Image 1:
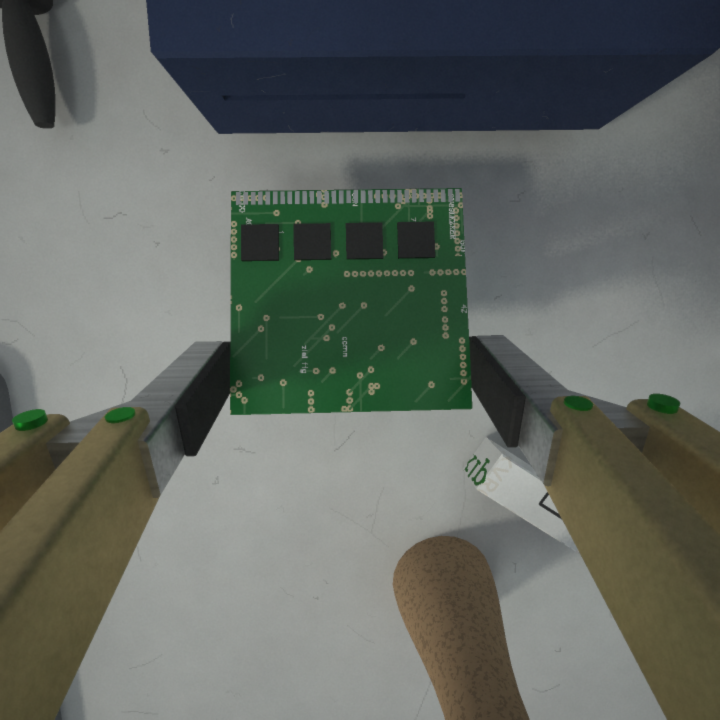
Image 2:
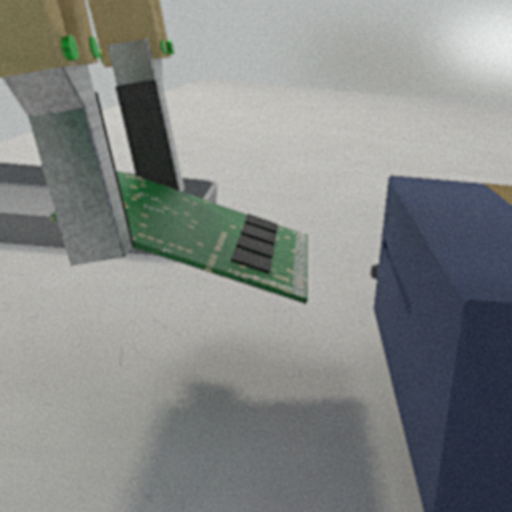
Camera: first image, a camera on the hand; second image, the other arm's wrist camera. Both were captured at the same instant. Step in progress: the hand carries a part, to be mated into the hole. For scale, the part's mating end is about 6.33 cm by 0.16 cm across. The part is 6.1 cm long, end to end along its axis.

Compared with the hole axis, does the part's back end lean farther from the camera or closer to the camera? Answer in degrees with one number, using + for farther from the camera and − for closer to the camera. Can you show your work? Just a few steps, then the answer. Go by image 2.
If it were straight, the part would be seen about 89° from end-on
It's seen about 85° from end-on
Its back end leans 89 - 85 = 4° closer to the camera, so its leading end points farther from the camera
=> -4
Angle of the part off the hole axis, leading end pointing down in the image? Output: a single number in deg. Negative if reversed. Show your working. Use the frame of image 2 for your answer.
Leading end at (307, 264)
50 mm back along its center line: (128, 204)
If it were straight, that would be at (121, 249)
The difference has a component of 44.8 px up in the image
At about 3.78 px/mm, that's 44.8 / 3.78 = 11.9 mm
Its back end leans asin(11.9 / 50) = 14° that way, so its leading end points down in the image
=> 14
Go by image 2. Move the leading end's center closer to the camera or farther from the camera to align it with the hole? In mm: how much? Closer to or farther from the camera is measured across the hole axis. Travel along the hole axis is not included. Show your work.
Image 2: leading end at (307, 264), hole at (395, 271)
Image 1: leading end at (347, 190), hole at (345, 97)
Let g be the gap along the axis, d the offset away from image 2's camera, and s the offset downward in image 2
s ≈ 0.0 mm
In image 2 it looks 23.6 mm out along the axis: 0.99 g + 0.13 d = 23.6
In image 1 it looks -0.1 mm across the axis (right is positive): -0.96 d + 0.27 s = -0.1
Solving: g = 23.8 mm, d = 0.1 mm
=> 0.1 mm closer
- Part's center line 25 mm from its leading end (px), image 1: (349, 279)
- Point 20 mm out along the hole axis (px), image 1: (347, 176)
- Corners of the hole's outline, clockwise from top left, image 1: (221, 95), (467, 93), (464, 98), (224, 100)
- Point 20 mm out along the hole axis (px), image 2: (321, 265)
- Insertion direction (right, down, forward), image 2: [1.00, 0.08, 0.04]
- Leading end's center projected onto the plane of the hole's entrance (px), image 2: (394, 272)
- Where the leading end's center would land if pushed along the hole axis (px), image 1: (344, 97)
